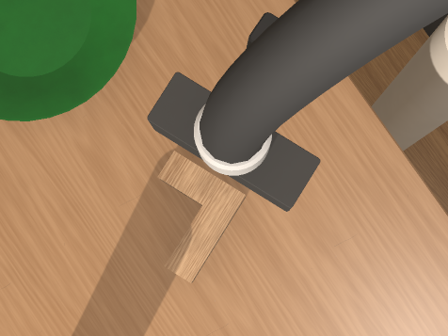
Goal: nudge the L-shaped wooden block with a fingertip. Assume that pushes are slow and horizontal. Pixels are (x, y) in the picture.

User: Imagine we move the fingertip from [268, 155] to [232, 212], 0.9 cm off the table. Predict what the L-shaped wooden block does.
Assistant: It slides, and turns clockwise by about 20° (seen from above).
